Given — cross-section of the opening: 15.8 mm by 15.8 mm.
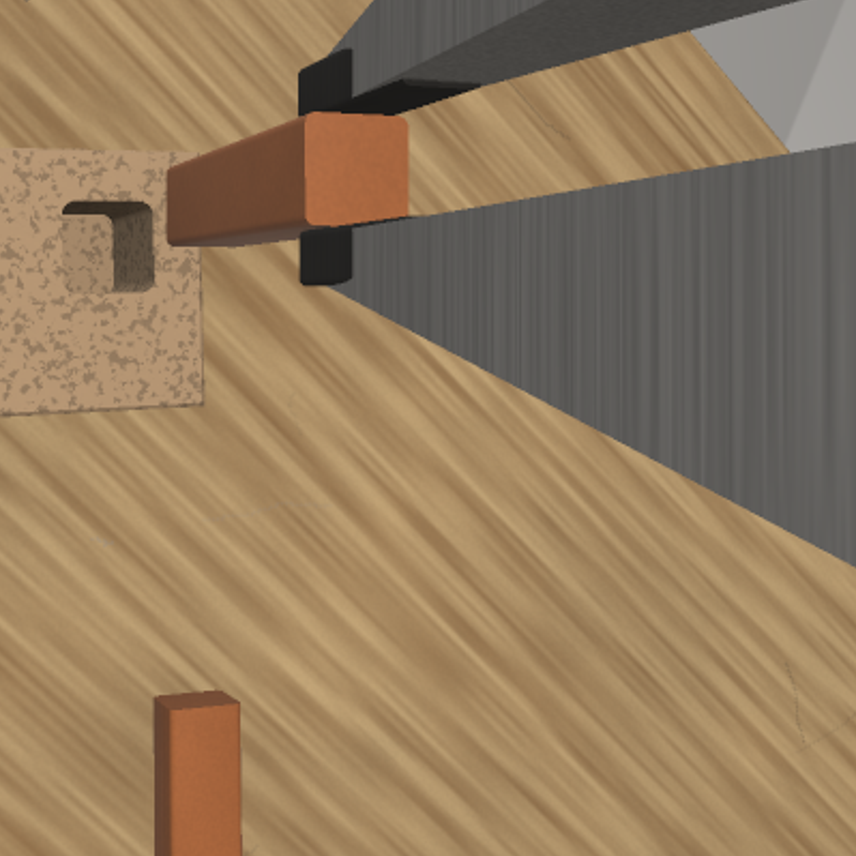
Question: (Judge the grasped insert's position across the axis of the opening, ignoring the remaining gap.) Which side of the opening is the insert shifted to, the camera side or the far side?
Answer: The far side, 18 mm.
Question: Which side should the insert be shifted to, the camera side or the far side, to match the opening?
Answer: The camera side, 18 mm.
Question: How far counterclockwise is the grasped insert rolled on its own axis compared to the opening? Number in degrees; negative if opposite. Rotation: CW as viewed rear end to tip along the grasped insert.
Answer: -1
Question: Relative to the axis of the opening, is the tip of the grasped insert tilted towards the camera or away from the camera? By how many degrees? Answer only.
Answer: 1° away
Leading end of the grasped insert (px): (204, 207)
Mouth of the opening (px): (108, 247)
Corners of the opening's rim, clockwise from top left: (61, 200), (152, 201), (154, 292), (63, 294)
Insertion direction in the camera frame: [-0.37, 0.01, 0.93]
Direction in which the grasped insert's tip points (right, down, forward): [-0.35, 0.00, 0.94]
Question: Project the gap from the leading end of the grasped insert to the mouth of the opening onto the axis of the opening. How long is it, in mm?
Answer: Hard to tell from nearly end-on: probably 0 to 15 mm. A side view would settle it.
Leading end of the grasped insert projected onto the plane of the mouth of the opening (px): (201, 208)
